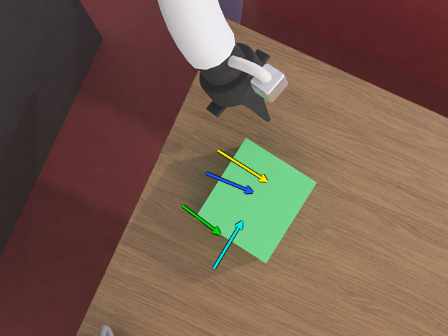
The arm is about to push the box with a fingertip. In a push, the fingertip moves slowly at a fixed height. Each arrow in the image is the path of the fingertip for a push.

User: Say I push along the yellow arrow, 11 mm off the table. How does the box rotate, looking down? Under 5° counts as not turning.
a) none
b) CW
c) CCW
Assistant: b

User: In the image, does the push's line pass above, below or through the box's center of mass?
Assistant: Above it

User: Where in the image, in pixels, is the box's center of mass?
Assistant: (254, 201)

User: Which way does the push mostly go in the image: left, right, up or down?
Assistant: right

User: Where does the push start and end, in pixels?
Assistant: From (218, 150) to (266, 180)
